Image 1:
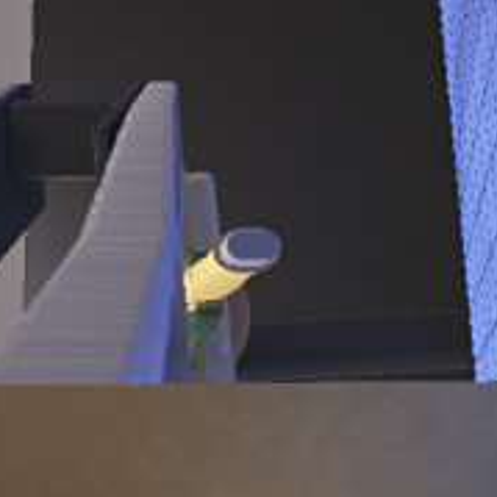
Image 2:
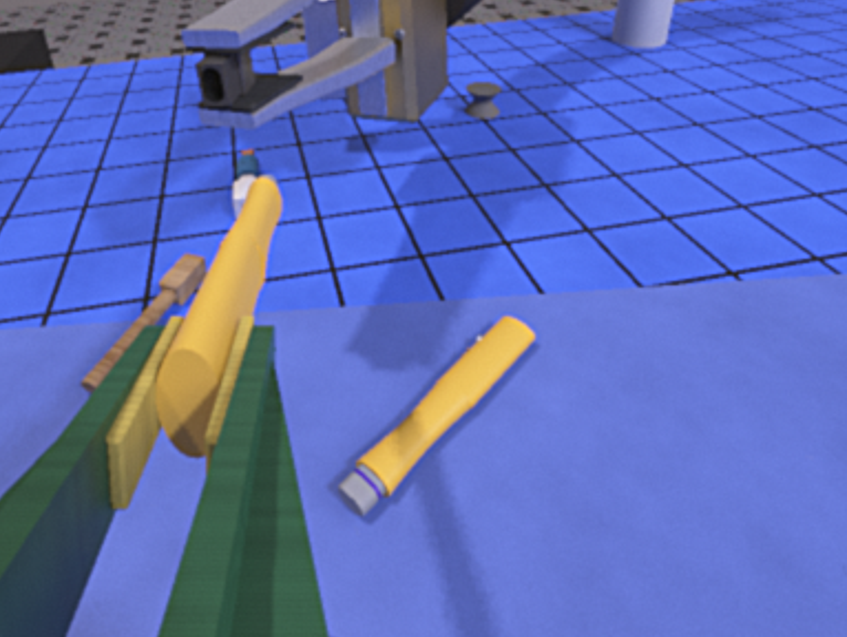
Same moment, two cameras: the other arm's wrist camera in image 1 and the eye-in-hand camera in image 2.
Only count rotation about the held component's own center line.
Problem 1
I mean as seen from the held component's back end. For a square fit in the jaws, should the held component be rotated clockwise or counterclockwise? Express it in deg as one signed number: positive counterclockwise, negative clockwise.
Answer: -6
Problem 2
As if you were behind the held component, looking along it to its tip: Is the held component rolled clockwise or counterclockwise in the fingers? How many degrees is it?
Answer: 6° counterclockwise
